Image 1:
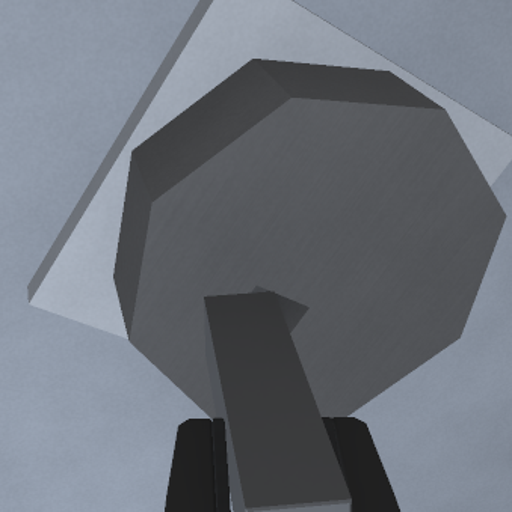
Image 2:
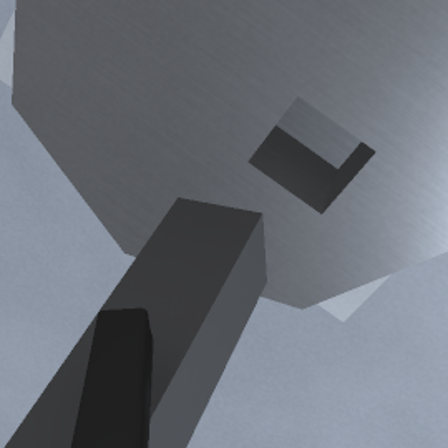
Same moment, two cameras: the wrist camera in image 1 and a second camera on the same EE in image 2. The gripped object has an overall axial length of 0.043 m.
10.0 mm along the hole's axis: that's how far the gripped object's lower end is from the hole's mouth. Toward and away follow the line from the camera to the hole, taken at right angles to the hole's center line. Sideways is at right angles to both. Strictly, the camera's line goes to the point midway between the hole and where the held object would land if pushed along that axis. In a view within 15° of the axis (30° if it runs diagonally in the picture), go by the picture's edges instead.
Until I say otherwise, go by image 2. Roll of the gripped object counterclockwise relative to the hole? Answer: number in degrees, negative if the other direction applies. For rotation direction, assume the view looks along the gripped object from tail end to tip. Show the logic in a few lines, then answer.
Across its tip, its midline runs from (183, 230) to (265, 247)
Matched to the hole, that would run from (187, 213) to (259, 264)
So it's rolled about 33° counterclockwise
So: +33
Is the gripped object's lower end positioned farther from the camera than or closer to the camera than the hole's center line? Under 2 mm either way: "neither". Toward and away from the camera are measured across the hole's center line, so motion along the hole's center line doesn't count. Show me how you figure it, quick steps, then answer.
Image 2: tip at (223, 238), hole at (310, 157)
Image 1: tip at (239, 323), hole at (264, 322)
Let g be the gap along the axis, d the offset away from image 2's camera, and s the offset to the right in image 2
s ≈ -5.4 mm
In image 2 it looks 13.9 mm out along the axis: 0.48 g + 0.88 d + 0.05 s = 13.9
In image 1 it looks -1.7 mm out along the axis: 0.68 g - 0.52 d + 0.52 s = -1.7
Solving: g = 9.8 mm, d = 10.7 mm
So: farther
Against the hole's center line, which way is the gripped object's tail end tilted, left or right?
left
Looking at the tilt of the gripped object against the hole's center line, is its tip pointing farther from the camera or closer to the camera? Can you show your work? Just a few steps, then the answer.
If it were straight, the gripped object would be seen about 36° from end-on
It's seen about 46° from end-on
Its tail end leans 46 - 36 = 10° farther from the camera, so its tip points closer to the camera
So: closer
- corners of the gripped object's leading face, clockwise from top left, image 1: (203, 295), (274, 290), (274, 350), (205, 355)
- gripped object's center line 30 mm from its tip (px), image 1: (275, 458)
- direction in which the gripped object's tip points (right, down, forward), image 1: [-0.07, -0.34, 0.94]
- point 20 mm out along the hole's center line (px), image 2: (275, 237)
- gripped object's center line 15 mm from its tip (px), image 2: (175, 322)
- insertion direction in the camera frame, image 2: [0.27, -0.42, 0.87]
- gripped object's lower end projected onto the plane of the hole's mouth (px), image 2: (244, 200)
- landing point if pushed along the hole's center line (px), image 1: (222, 287)
